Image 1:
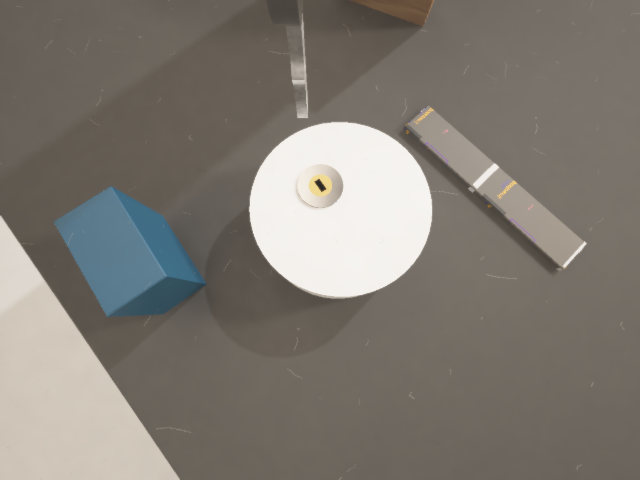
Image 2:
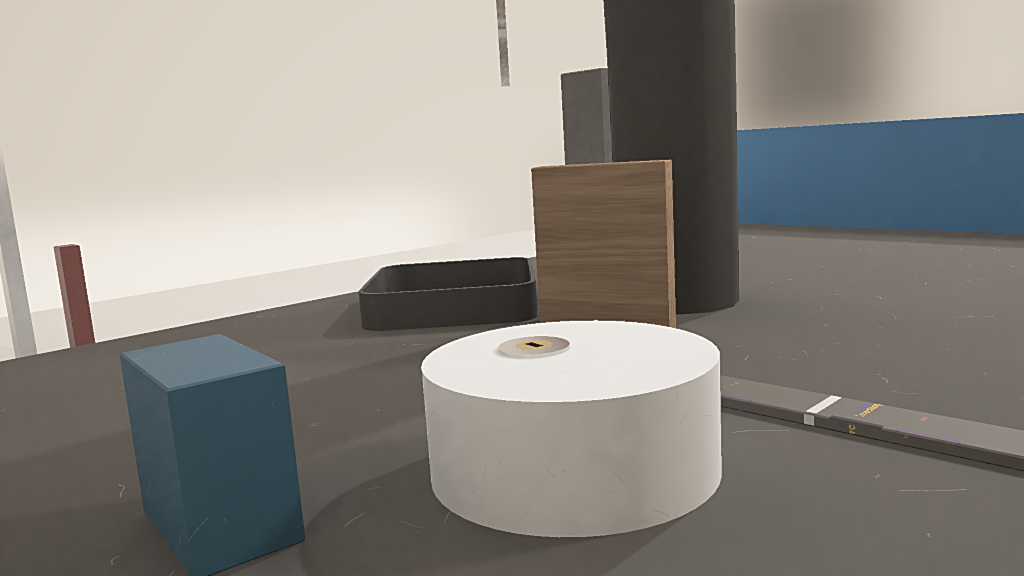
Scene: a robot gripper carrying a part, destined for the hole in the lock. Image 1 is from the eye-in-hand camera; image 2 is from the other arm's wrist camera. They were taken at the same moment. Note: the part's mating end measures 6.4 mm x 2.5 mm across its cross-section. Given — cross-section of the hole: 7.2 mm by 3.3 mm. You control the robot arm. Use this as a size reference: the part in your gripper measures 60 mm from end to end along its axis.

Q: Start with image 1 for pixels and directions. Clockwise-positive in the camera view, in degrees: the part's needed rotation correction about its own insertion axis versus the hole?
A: -34°
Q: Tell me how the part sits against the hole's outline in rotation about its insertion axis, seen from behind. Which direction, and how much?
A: Clockwise, 34 degrees
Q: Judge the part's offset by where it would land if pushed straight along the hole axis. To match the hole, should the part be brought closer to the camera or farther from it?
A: Farther
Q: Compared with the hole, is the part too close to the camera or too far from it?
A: Too close
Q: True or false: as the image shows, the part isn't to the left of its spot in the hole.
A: False
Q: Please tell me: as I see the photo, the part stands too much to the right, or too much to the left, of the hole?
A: Too much to the left
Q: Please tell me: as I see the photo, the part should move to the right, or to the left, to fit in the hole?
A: To the right
